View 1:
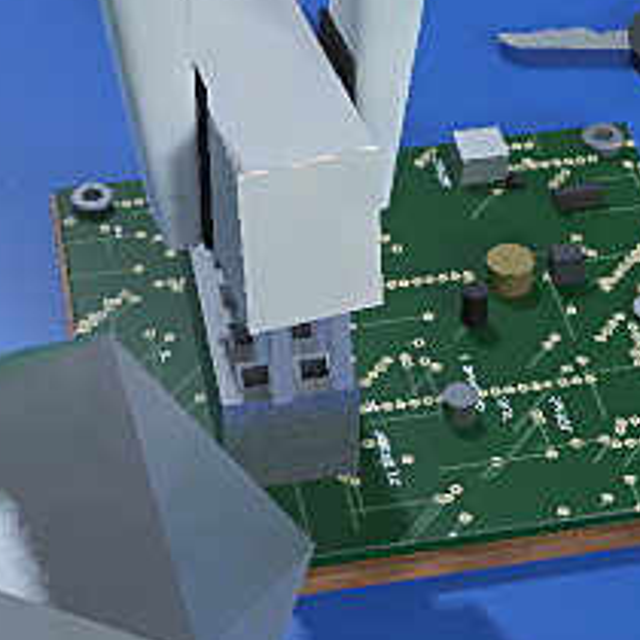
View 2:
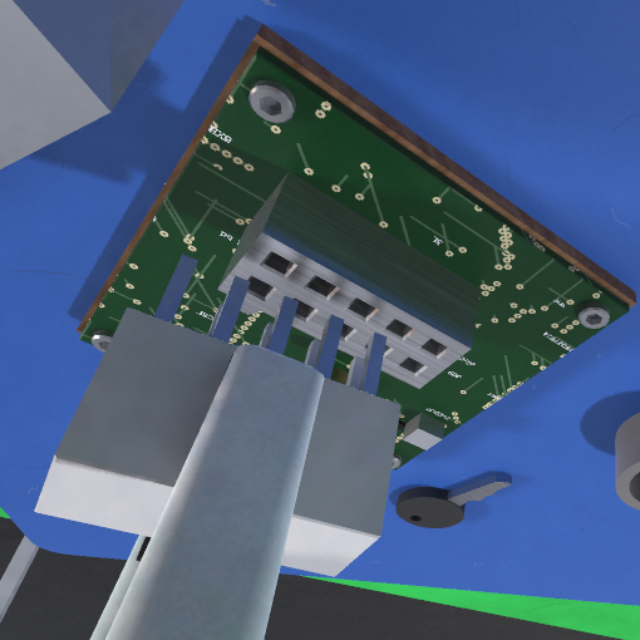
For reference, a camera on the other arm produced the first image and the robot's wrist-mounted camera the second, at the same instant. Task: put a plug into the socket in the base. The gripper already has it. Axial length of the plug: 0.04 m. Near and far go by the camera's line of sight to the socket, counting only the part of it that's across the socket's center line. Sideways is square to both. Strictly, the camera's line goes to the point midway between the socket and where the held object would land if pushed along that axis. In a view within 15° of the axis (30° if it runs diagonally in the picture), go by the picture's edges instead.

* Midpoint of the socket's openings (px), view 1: [265, 291]
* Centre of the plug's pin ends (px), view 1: [277, 313]
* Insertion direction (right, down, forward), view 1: [0.00, 0.77, 0.64]
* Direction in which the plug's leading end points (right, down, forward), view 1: [0.04, 0.78, 0.62]
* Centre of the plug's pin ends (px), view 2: [281, 315]
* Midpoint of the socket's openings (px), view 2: [350, 320]
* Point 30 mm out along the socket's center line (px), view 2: [310, 456]
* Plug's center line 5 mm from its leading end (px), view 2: [274, 337]
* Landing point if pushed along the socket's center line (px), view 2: [291, 288]
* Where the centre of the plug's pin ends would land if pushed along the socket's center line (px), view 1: [278, 348]
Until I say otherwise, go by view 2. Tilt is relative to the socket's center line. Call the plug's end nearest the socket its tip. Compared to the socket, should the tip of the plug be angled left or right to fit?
Right.
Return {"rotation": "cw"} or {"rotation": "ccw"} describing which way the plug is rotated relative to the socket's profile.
{"rotation": "ccw"}
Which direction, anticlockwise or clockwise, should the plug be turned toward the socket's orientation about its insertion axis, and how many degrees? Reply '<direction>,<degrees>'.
clockwise,6
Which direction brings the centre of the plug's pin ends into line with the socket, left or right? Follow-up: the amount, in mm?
Right, 11 mm
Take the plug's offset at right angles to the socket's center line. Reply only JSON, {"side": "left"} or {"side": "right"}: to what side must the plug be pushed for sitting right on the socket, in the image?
{"side": "right"}
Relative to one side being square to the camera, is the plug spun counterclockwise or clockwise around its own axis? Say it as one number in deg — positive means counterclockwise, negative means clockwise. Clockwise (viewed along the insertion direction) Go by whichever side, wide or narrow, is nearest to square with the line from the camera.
-9
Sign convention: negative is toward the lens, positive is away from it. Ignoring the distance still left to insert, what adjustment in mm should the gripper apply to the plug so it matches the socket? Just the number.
3
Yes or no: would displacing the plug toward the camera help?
No
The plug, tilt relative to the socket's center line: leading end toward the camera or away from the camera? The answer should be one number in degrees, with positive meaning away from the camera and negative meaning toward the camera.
1
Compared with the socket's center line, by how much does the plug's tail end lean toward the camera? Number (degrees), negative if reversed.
1
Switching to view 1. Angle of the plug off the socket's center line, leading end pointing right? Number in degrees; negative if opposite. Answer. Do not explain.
2
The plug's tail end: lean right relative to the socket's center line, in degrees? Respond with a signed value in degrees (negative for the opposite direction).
-2
